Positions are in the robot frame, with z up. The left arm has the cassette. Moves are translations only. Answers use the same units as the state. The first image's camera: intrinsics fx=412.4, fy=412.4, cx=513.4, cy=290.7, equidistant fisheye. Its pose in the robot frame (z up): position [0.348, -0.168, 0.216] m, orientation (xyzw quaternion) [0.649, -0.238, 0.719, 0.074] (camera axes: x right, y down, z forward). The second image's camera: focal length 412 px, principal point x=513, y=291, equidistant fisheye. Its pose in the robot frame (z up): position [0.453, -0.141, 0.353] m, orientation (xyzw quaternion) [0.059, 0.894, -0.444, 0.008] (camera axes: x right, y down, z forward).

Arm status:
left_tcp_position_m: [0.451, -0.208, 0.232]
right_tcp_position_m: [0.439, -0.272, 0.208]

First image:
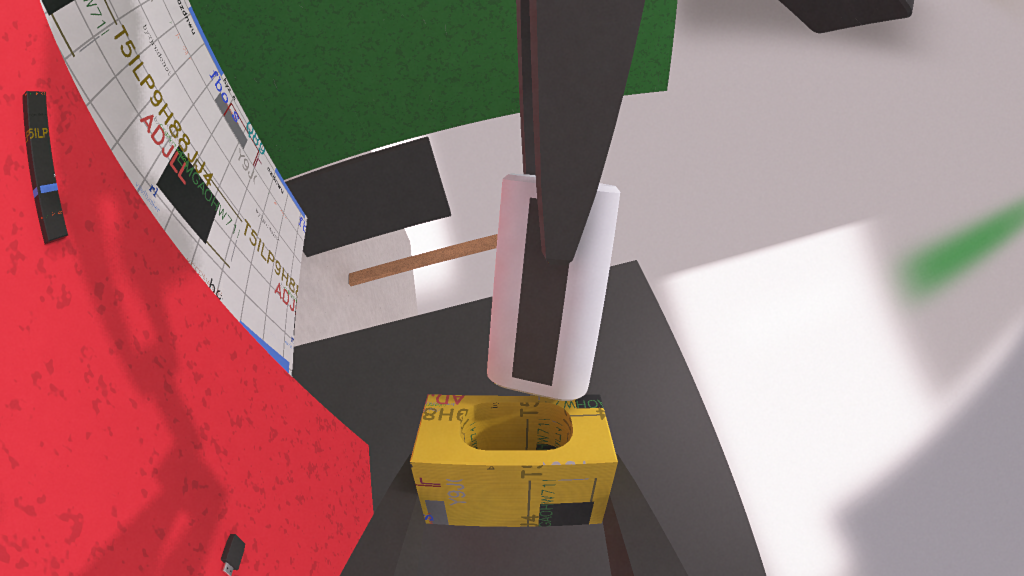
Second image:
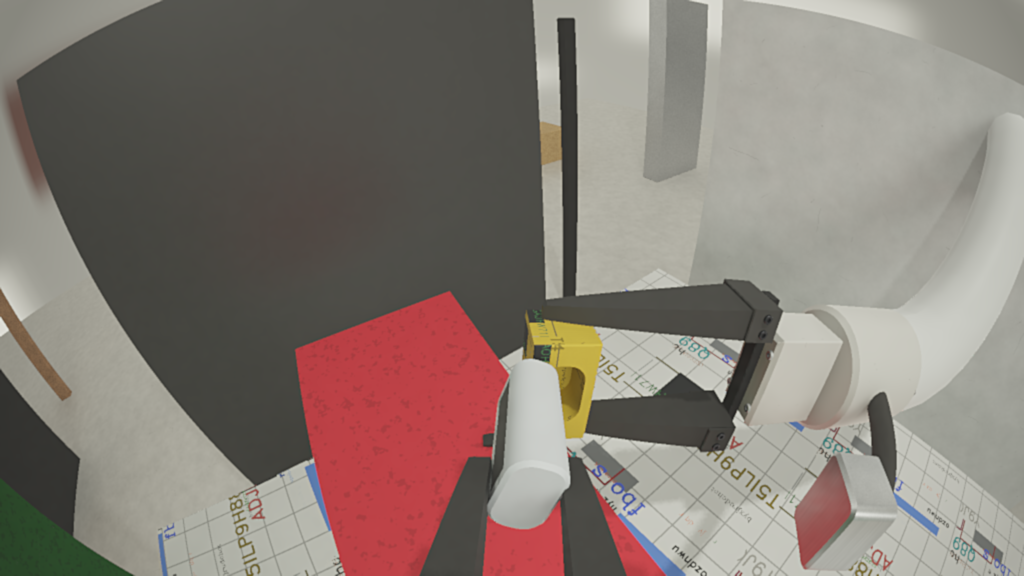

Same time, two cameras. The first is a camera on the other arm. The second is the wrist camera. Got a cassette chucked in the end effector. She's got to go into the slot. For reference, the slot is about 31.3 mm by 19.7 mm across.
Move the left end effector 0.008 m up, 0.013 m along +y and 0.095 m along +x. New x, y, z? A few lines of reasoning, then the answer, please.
Now at [0.451, -0.208, 0.232]
Move by [0.095, 0.013, 0.008]
x: 0.451 + 0.095 = 0.546
y: -0.208 + 0.013 = -0.195
z: 0.232 + 0.008 = 0.240
=> [0.546, -0.195, 0.240]
